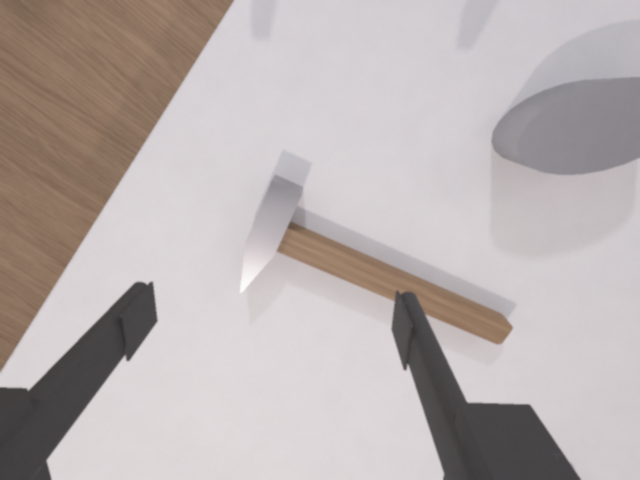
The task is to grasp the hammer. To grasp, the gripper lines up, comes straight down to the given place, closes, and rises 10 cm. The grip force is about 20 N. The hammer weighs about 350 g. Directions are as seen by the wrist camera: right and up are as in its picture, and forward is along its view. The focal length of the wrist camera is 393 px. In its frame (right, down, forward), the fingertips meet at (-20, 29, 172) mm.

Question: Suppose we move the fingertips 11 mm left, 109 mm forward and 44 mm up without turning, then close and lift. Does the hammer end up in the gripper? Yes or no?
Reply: No
